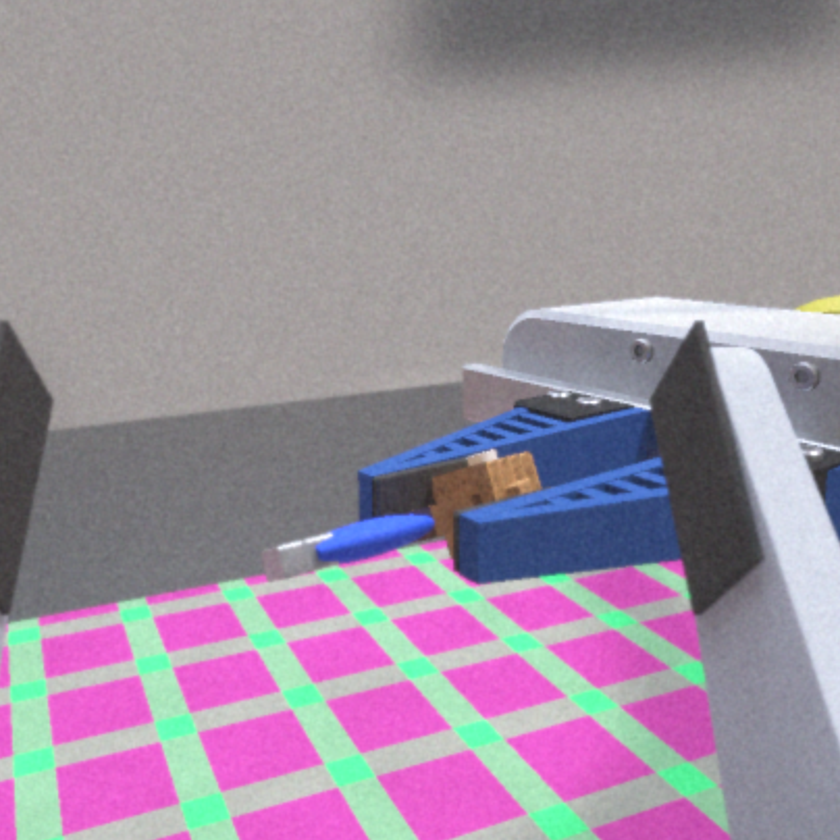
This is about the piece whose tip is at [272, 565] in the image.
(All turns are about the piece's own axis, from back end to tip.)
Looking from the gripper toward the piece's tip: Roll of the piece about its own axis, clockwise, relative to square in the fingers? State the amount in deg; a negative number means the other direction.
+25

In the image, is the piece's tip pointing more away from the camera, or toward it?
Toward

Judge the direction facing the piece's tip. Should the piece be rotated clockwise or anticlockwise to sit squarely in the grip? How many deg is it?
25 degrees clockwise
